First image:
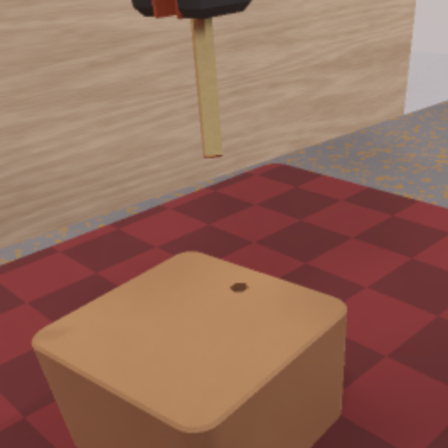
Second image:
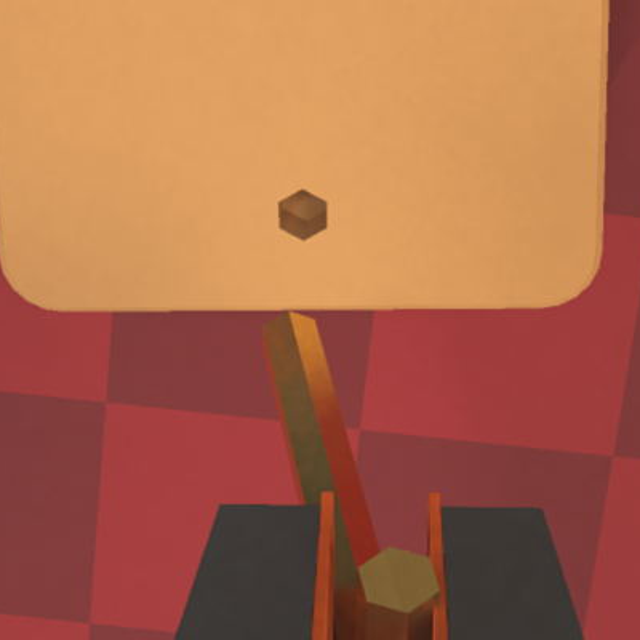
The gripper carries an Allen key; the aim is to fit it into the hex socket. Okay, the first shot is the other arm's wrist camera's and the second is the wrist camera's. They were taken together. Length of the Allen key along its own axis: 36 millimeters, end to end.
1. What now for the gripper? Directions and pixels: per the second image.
Tilt the Allen key's tail end 15° left and 14° towards the camera, pivoting on its tip. Move the Allen key 3.4 mm away from the camera. Then push it straight in.
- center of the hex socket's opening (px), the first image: [239, 287]
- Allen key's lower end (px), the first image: [213, 157]
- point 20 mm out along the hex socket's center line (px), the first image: [231, 211]
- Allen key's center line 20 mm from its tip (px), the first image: [203, 47]
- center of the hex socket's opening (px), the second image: [302, 215]
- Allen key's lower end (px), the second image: [288, 331]
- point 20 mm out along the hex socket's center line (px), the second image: [290, 303]
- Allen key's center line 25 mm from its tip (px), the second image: [357, 601]
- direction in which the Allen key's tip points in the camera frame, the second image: [-0.20, -0.50, 0.84]
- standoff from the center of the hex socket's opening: 32.7 mm
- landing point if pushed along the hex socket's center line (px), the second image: [309, 181]
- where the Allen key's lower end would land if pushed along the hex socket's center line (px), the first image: [228, 292]
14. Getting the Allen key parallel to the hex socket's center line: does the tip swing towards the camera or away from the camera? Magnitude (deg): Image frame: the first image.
away, 20°
